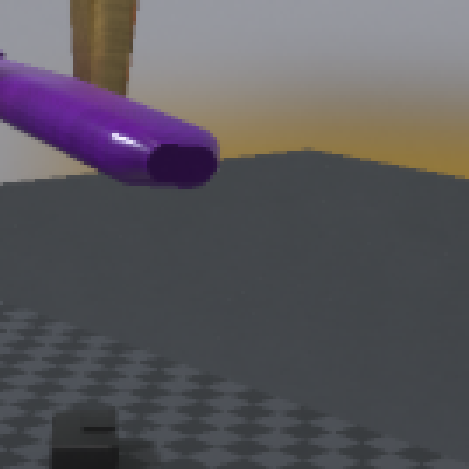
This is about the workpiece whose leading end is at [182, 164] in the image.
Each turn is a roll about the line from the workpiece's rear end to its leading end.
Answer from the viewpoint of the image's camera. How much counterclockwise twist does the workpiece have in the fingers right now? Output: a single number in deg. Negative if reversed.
0
